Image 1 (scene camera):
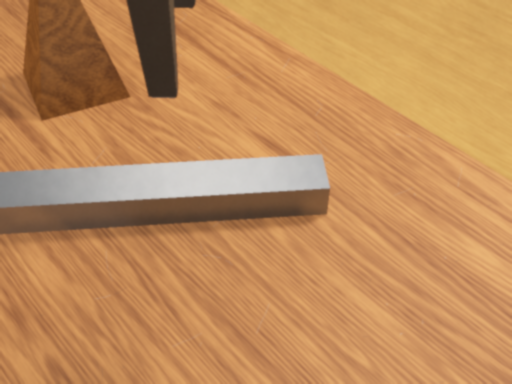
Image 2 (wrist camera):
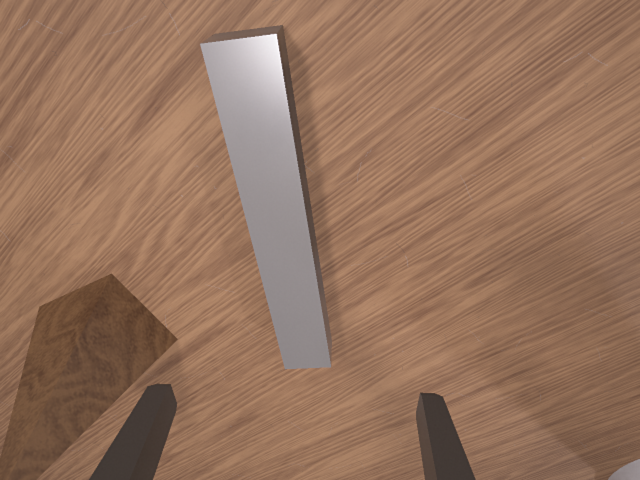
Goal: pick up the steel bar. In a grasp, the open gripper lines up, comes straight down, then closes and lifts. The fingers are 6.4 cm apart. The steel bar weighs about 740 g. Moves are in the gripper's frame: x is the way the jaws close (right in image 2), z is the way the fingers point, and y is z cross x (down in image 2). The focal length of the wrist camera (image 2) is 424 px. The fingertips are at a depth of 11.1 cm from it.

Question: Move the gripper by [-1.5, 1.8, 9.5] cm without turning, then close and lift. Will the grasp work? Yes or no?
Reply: Yes
